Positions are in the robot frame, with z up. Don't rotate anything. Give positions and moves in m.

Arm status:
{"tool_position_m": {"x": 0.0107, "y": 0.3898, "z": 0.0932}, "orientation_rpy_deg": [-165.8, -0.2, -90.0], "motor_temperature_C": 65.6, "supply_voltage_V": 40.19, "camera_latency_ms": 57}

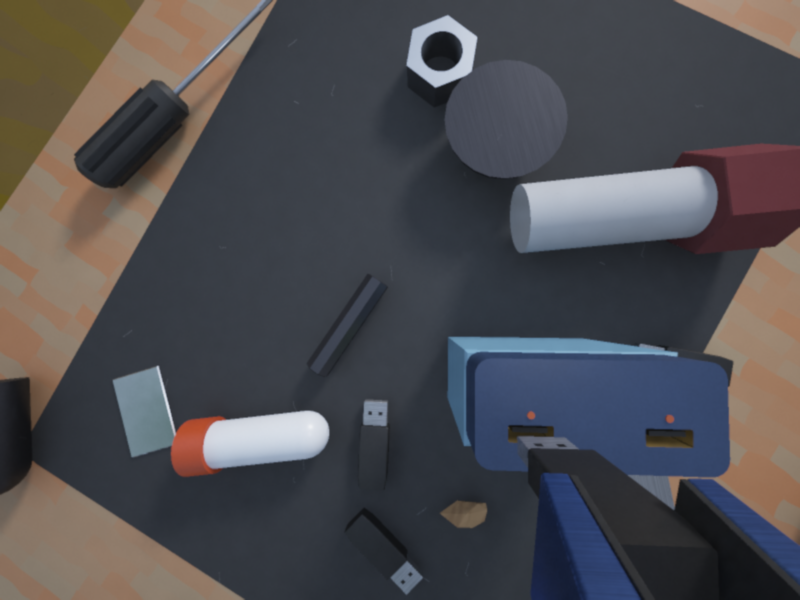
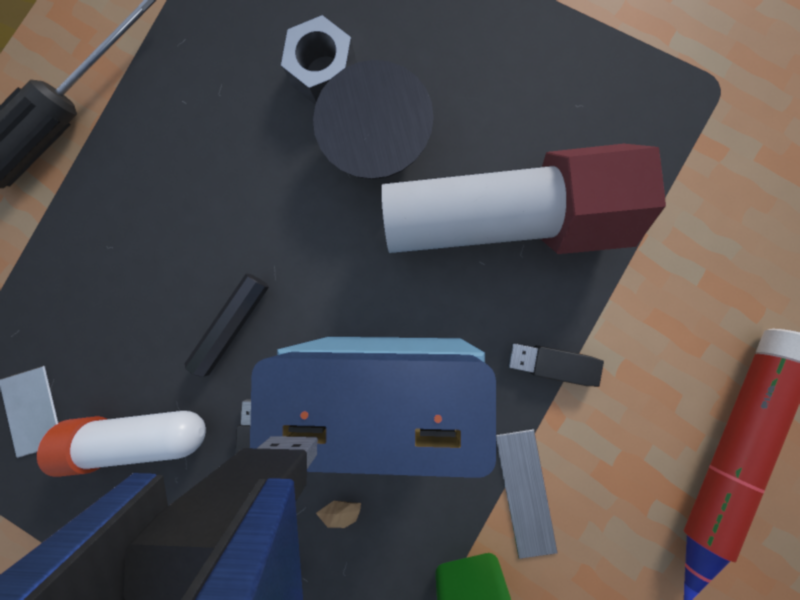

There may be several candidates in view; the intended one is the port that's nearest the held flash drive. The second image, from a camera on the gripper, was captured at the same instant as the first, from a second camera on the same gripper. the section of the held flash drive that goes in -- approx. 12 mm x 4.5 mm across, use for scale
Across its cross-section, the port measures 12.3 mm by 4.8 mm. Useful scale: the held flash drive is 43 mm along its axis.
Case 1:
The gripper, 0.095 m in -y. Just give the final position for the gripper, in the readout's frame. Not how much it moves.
{"x": 0.0107, "y": 0.2948, "z": 0.0932}
